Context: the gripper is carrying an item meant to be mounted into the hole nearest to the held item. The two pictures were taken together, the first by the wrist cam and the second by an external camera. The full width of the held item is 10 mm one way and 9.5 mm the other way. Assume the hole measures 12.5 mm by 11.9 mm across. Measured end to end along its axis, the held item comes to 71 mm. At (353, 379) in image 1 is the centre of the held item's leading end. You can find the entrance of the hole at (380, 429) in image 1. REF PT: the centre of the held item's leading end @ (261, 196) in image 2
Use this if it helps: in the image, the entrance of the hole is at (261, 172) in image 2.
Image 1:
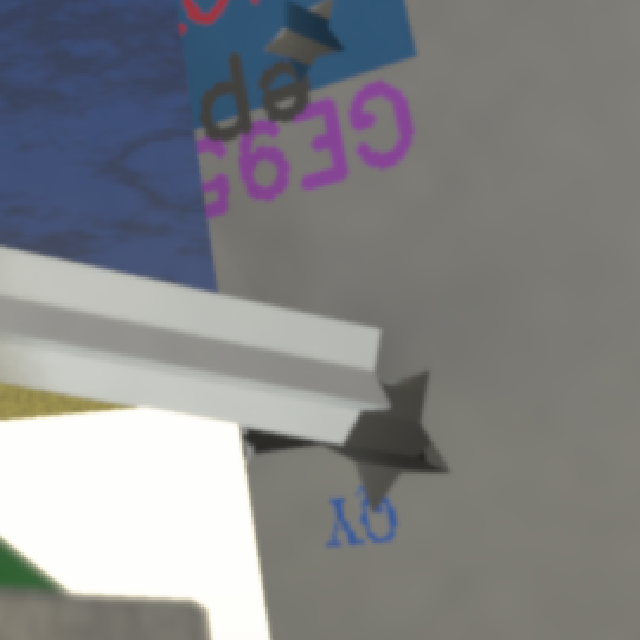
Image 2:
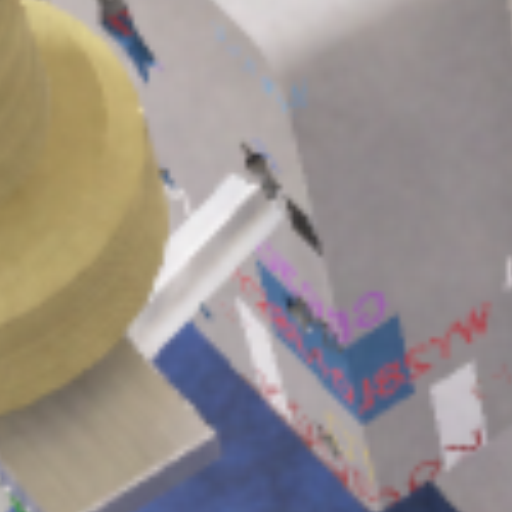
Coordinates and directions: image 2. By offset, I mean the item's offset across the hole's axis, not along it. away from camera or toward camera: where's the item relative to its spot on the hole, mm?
away from camera, 3 mm

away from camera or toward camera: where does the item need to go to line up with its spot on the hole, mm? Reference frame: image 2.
toward camera, 3 mm

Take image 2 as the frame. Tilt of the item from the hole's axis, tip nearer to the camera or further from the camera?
further

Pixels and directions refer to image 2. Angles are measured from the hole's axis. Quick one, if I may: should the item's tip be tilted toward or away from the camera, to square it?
Toward

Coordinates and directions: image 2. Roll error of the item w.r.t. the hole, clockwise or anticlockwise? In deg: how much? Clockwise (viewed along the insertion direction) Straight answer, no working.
0°

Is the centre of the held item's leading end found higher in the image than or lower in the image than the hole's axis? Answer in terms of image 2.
lower

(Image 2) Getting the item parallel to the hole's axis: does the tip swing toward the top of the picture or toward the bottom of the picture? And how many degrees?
down, 14°

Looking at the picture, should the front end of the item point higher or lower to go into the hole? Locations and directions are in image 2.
lower

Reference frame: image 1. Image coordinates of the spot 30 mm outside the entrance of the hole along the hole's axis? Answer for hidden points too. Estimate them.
(143, 387)

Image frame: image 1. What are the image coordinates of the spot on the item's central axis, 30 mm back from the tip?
(46, 317)

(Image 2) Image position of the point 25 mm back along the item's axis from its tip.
(151, 313)

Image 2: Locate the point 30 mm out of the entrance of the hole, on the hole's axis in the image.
(89, 275)

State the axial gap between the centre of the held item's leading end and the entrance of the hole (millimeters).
1 mm

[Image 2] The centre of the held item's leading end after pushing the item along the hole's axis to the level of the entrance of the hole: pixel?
(268, 191)

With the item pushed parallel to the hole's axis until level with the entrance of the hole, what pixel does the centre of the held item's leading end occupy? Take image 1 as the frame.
(362, 381)
